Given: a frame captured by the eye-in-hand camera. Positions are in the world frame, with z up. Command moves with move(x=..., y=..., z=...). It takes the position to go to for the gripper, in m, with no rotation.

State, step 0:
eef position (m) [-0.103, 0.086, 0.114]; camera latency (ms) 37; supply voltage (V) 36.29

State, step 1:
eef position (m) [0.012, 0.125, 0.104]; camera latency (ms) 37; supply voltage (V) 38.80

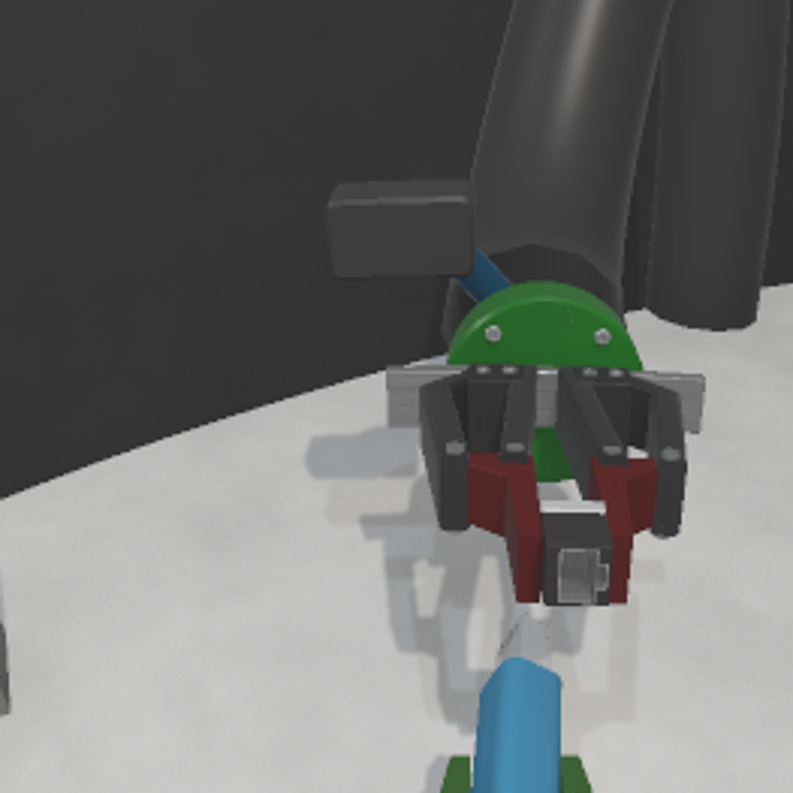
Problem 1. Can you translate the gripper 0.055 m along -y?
move(x=0.012, y=0.070, z=0.104)
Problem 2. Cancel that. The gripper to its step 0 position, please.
move(x=-0.103, y=0.086, z=0.114)
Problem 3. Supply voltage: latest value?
38.80 V
